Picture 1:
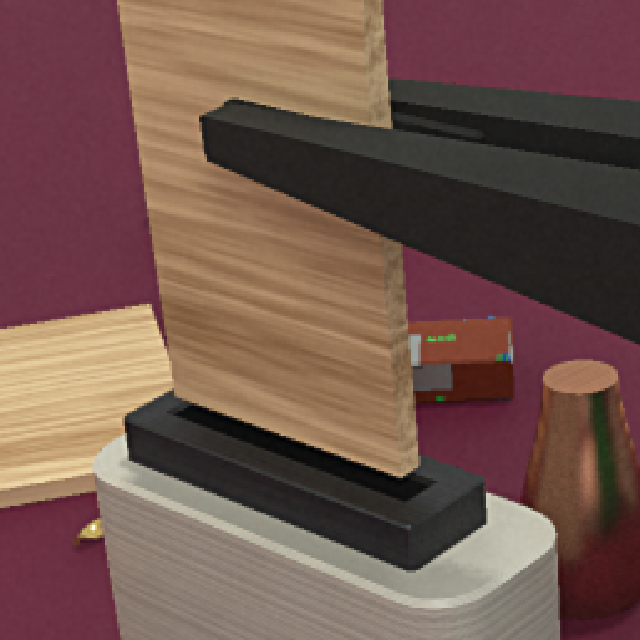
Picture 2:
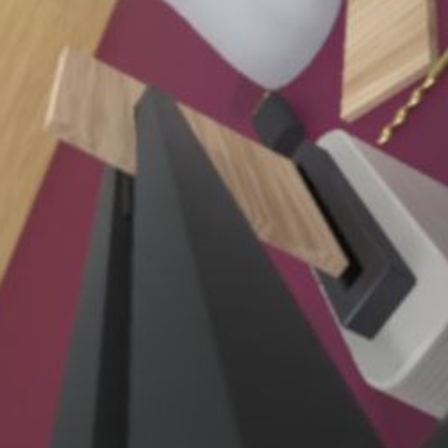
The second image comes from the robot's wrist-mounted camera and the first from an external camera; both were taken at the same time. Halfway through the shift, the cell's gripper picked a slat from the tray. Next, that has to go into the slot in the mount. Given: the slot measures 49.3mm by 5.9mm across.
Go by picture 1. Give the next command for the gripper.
It's lined up and straight, so push it straight in.
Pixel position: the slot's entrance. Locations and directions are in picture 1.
(296, 445)
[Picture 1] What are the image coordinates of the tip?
(292, 430)
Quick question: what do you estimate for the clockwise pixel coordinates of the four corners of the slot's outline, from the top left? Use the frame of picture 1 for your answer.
(171, 411), (197, 397), (431, 482), (405, 498)
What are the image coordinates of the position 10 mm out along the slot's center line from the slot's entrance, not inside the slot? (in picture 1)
(290, 387)
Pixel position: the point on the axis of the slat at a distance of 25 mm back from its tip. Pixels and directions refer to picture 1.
(275, 281)
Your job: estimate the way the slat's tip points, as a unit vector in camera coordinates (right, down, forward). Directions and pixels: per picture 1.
[0.09, 0.84, 0.53]
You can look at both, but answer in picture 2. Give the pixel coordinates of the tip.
(311, 212)
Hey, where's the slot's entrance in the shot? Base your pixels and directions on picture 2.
(319, 217)
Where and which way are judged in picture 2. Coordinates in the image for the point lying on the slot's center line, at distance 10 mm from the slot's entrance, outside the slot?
(286, 200)
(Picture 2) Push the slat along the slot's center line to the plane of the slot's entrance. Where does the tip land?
(319, 216)
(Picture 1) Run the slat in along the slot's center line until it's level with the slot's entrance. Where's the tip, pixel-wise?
(294, 444)
